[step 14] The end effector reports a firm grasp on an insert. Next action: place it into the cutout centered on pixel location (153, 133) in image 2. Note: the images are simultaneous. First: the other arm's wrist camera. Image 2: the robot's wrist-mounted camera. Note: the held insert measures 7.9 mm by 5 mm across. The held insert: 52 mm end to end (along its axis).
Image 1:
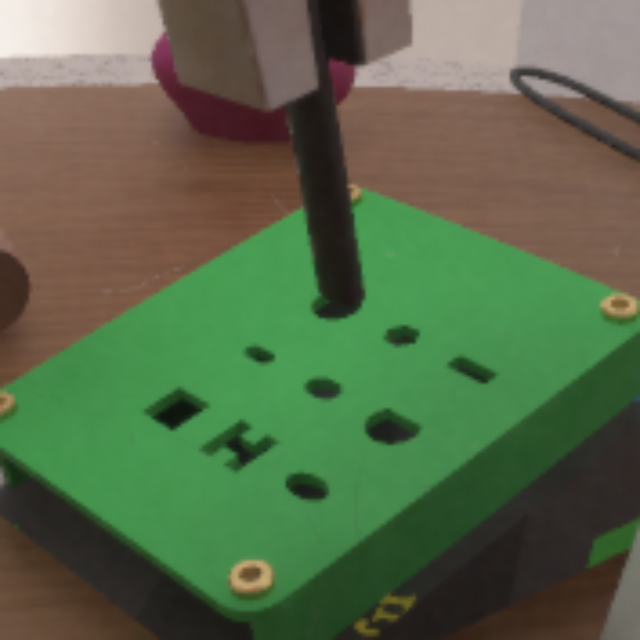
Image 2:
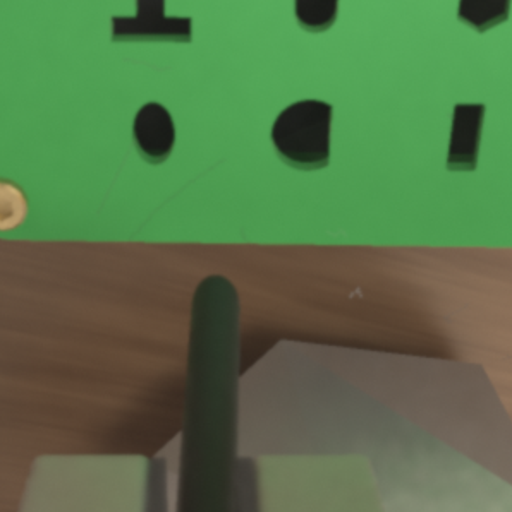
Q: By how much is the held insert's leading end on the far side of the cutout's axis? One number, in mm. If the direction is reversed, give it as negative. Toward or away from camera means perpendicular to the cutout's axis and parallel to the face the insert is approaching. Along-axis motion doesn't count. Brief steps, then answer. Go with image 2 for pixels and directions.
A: Image 2: tip at (215, 305), cutout at (153, 133)
Image 1: tip at (341, 295), cutout at (307, 486)
Let g be the gap along the axis, d the offset away from image 2's camera, and s the offset to the right in image 2
s ≈ 8.7 mm
In image 2 it looks 15.8 mm out along the axis: 0.41 g + 0.91 d - 0.06 s = 15.8
In image 1 it looks 25.0 mm out along the axis: 0.76 g - 0.55 d + 0.33 s = 25.0
Solving: g = 31.7 mm, d = 3.6 mm
Answer: 3.6
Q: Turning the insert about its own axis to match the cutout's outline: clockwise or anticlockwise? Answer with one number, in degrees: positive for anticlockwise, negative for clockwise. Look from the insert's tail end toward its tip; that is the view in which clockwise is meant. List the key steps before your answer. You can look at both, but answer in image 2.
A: Across its tip, its midline runs from (195, 305) to (235, 306)
Matched to the cutout, that would run from (195, 305) to (235, 306)
So it's rolled about 0°
Answer: 0
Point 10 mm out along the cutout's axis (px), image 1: (298, 434)
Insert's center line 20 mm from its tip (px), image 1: (321, 166)
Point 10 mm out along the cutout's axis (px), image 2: (148, 170)
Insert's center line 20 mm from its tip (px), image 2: (210, 425)
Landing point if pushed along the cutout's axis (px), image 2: (222, 169)
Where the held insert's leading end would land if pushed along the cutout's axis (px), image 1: (367, 470)
